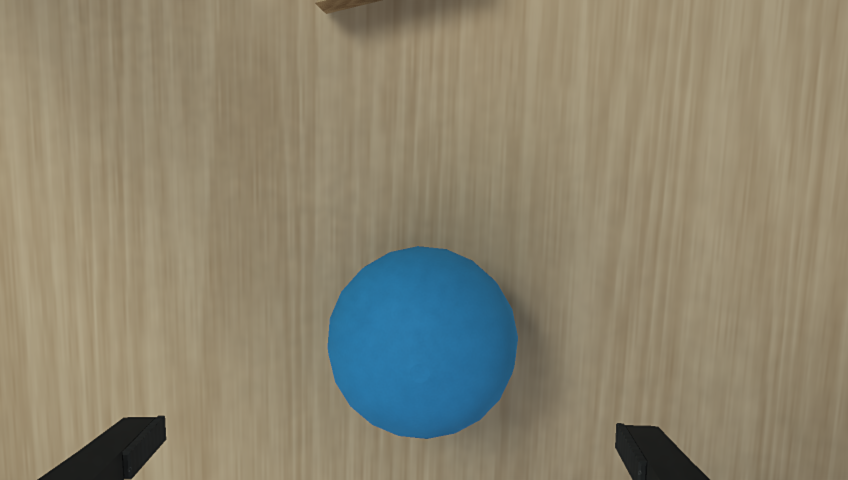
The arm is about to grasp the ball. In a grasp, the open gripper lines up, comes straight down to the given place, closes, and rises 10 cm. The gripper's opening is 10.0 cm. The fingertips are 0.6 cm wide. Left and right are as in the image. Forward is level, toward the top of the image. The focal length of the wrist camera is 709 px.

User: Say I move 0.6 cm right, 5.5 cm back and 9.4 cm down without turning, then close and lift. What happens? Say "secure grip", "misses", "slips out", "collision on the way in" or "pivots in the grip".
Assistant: misses
